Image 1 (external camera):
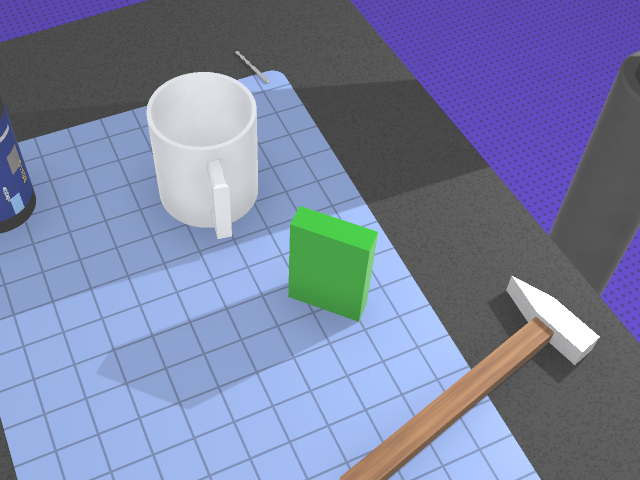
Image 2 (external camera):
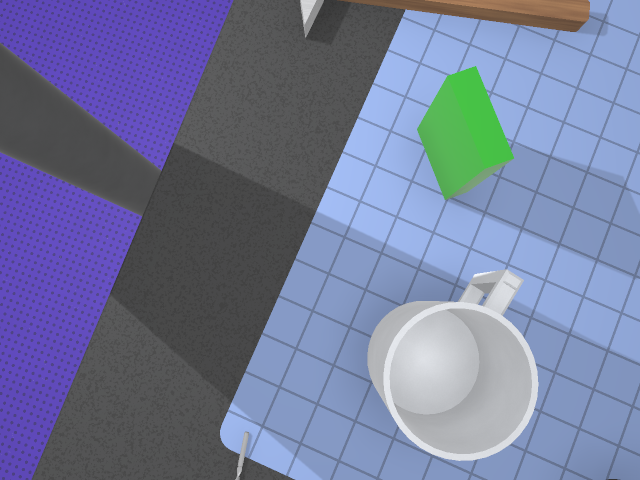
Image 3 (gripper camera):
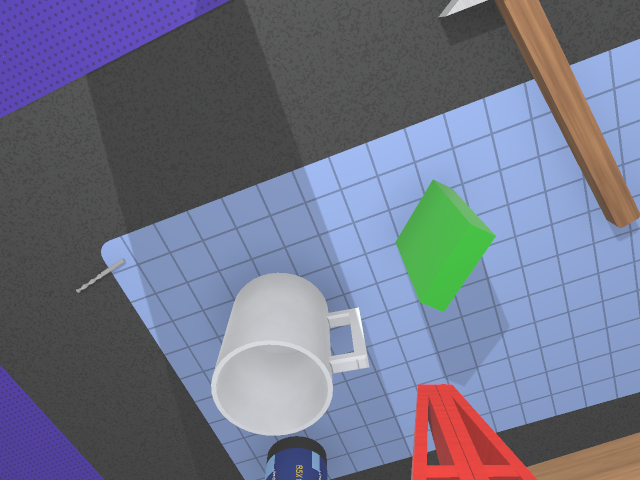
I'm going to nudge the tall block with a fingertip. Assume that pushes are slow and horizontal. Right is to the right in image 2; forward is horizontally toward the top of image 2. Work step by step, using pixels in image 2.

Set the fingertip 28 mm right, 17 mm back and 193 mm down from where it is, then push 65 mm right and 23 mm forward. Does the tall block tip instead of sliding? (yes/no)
Center of mass: (458, 141)
Path: (383, 162) to (484, 126)
The push is 73 mm up, and the edge of the base is 9 mm past the center of mass.
Tipping takes table friction over about 0.1, and most tables have more.
Answer: yes
